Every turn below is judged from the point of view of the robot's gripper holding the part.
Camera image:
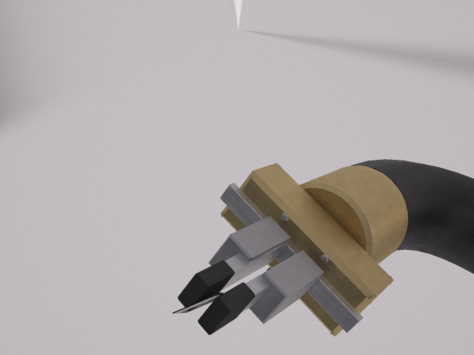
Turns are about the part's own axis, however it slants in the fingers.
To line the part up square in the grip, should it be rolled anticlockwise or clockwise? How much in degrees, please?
clockwise, 21 degrees
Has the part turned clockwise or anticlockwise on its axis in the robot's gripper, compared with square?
anticlockwise
